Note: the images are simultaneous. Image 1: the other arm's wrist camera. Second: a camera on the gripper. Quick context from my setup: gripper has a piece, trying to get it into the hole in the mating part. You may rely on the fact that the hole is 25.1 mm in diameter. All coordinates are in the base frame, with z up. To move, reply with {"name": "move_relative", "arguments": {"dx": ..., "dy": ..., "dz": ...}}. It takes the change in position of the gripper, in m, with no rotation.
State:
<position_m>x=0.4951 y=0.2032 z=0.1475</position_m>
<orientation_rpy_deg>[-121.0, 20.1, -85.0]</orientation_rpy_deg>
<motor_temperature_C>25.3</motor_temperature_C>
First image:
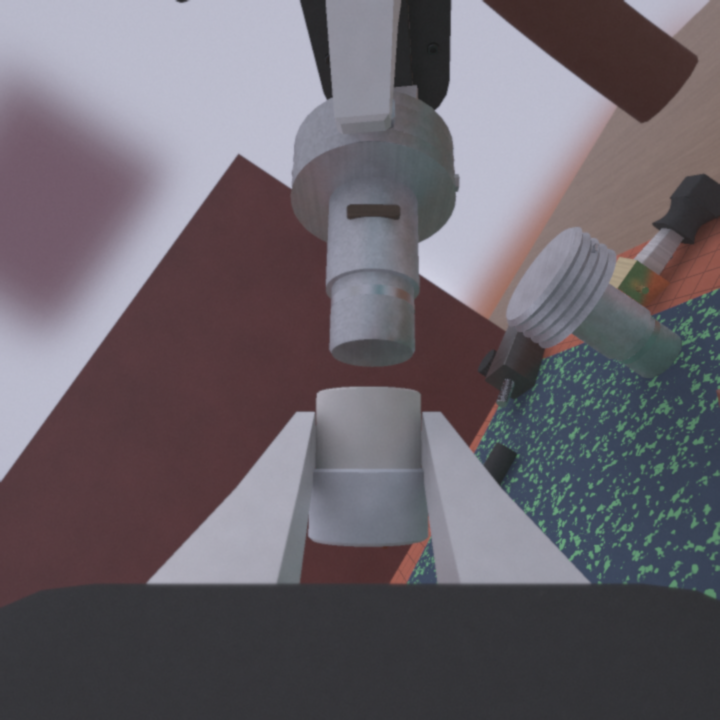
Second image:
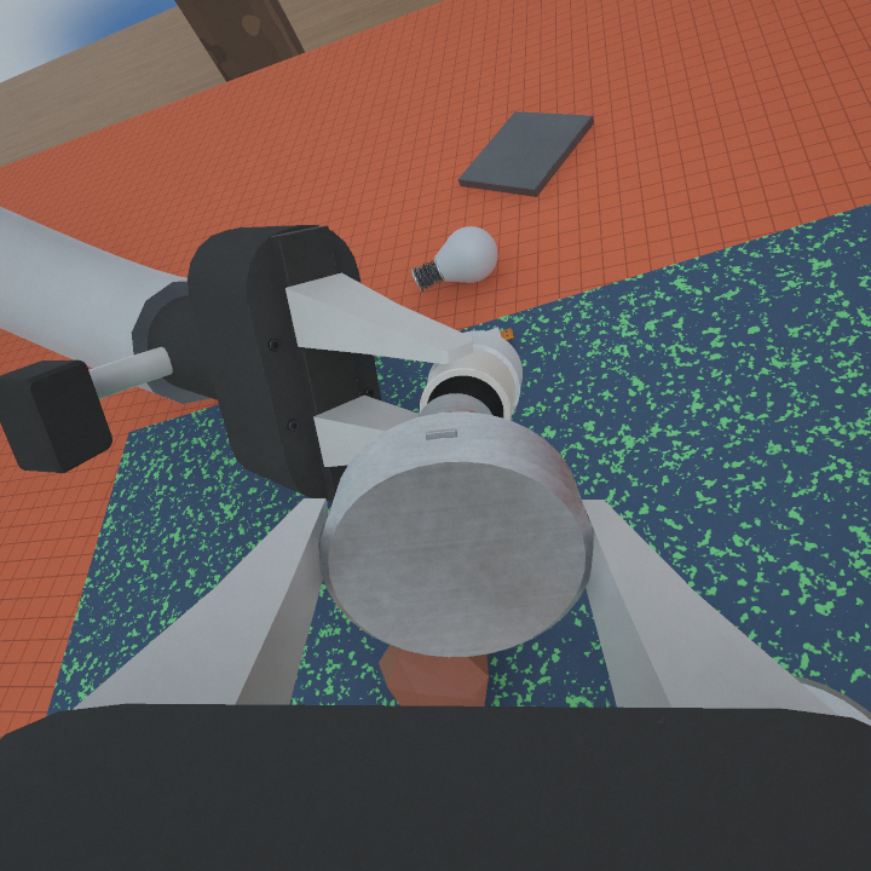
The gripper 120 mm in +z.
{"name": "move_relative", "arguments": {"dx": 0.0000, "dy": 0.0000, "dz": 0.1200}}
